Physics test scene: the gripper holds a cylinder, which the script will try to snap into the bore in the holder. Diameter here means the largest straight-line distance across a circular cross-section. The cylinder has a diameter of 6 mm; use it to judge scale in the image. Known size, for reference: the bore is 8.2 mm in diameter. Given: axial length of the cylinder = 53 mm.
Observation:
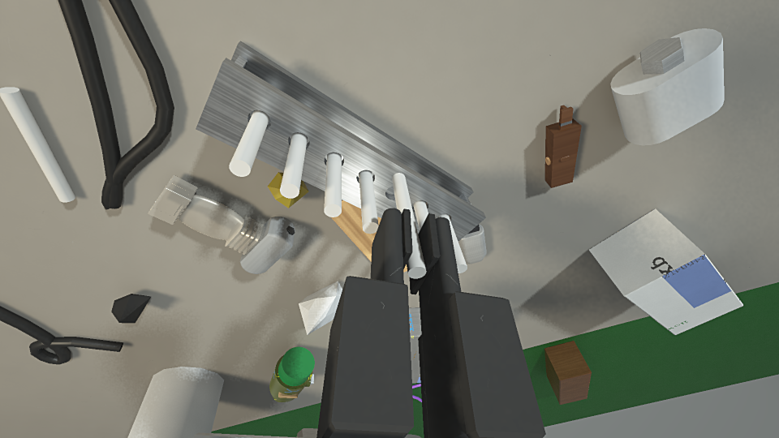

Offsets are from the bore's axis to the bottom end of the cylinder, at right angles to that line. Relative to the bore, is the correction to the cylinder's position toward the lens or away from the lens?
Away from the lens

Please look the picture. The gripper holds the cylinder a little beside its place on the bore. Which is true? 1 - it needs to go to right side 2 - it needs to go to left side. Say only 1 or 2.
2

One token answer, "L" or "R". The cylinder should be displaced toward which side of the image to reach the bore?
L

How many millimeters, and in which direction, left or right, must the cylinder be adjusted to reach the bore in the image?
3.3 mm, left
